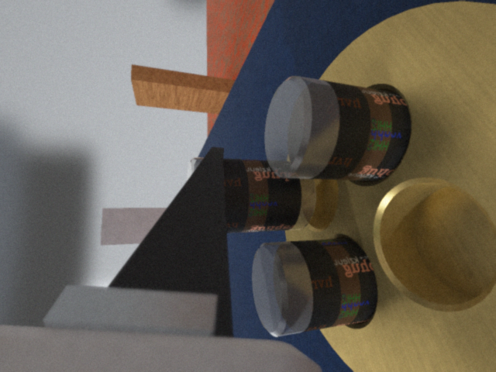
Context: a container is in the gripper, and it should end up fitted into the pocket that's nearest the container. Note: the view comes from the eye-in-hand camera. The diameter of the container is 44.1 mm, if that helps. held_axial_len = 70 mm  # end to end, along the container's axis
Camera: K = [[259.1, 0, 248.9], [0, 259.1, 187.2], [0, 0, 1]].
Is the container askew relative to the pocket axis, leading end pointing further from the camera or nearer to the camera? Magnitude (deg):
0 degrees
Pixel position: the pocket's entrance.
(314, 194)
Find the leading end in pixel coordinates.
(299, 195)
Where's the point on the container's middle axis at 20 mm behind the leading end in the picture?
(270, 195)
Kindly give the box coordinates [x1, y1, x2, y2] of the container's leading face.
[285, 164, 316, 226]
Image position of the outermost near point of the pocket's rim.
(336, 194)
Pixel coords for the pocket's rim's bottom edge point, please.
(314, 228)
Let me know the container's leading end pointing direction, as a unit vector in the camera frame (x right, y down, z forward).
[0.95, 0.00, 0.31]
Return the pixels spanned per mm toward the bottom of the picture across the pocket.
1.5
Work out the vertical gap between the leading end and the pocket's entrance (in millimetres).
12.1
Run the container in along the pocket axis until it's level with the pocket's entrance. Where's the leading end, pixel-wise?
(315, 195)
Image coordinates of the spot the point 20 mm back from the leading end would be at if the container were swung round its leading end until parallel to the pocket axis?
(271, 195)
